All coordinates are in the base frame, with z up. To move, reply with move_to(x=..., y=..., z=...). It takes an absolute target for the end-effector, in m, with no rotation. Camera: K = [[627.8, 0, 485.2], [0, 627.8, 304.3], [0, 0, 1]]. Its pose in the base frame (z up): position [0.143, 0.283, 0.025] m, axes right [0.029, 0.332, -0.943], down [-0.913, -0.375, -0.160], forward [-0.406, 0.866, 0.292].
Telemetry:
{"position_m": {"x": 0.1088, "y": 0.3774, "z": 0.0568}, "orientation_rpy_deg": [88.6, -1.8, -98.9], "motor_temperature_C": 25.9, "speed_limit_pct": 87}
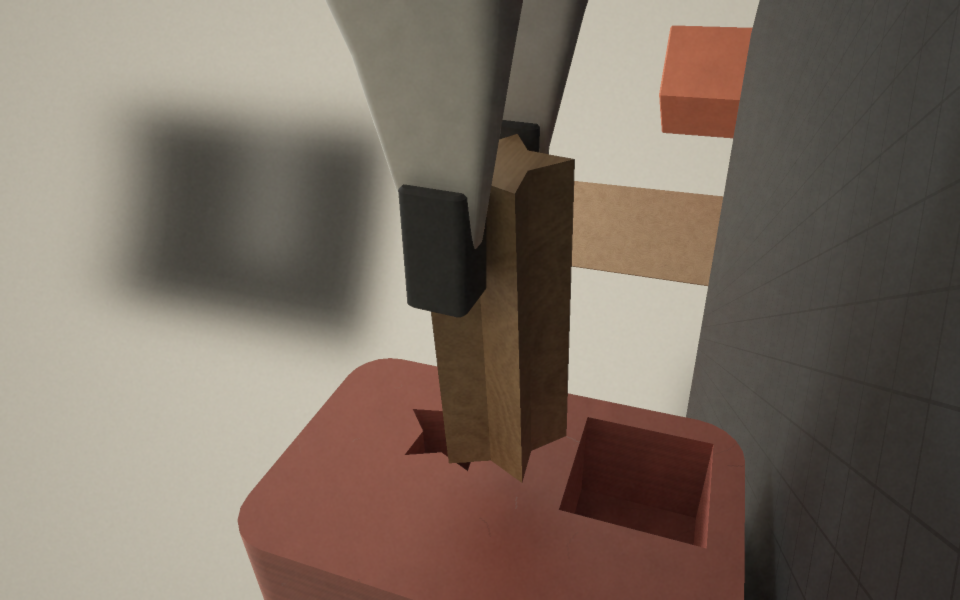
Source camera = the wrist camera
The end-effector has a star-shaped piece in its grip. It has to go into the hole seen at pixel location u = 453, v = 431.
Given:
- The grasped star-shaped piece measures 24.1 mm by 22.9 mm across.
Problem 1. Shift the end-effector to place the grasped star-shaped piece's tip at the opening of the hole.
move_to(x=0.0965, y=0.3912, z=0.0731)
